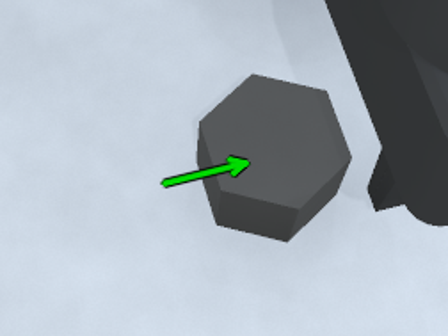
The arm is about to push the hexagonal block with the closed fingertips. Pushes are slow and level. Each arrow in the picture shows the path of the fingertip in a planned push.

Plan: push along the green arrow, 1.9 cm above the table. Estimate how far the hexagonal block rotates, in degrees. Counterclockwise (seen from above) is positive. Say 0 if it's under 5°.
0
